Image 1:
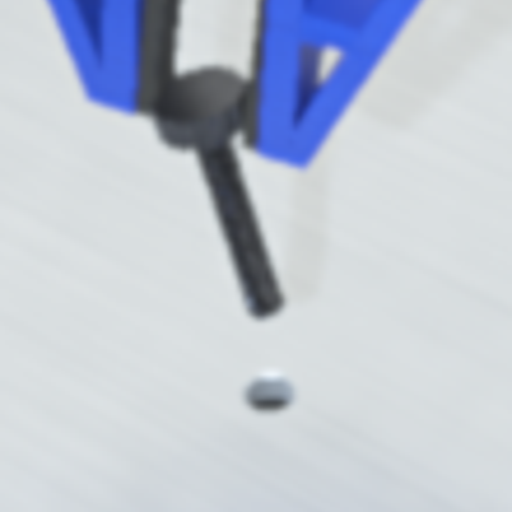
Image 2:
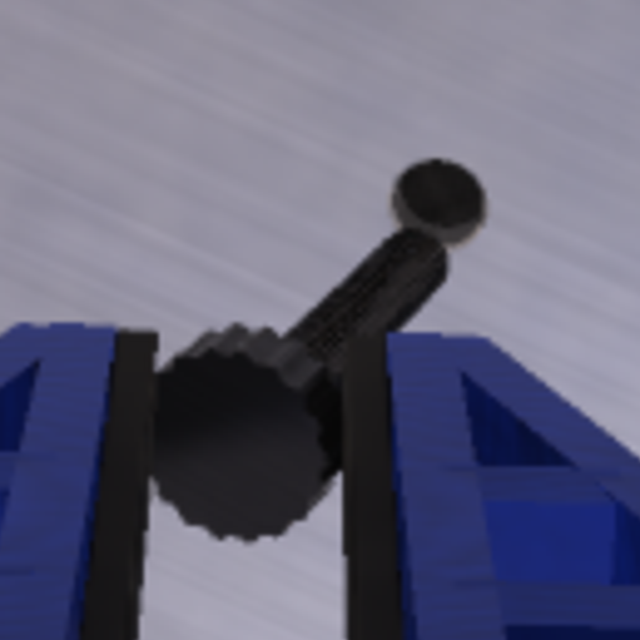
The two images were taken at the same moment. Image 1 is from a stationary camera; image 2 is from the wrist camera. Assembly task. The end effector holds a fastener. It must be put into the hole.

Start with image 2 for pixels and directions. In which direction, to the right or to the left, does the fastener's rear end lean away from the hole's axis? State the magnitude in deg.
11.9° left
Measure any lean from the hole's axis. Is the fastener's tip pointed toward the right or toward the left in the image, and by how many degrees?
Toward the right, 11.9°
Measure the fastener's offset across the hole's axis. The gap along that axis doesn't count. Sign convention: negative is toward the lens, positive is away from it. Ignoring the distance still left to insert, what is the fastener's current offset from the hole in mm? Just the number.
-0.6
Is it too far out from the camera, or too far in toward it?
Too far in toward the camera, 0.6 mm.
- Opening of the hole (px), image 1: (269, 392)
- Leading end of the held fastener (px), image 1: (266, 308)
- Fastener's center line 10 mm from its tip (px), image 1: (231, 199)
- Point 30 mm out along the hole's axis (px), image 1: (241, 75)
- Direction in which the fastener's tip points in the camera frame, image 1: [0.25, 0.81, 0.52]
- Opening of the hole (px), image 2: (437, 204)
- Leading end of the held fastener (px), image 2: (416, 260)
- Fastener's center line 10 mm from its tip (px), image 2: (326, 349)
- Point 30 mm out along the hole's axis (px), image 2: (325, 526)
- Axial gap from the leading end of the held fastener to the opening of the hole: 7.8 mm
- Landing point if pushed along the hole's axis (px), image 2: (440, 191)
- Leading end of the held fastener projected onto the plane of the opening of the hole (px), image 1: (273, 386)
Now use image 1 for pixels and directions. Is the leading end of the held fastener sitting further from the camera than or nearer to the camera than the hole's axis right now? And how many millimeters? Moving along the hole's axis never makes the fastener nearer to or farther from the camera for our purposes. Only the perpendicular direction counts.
0.5 mm further
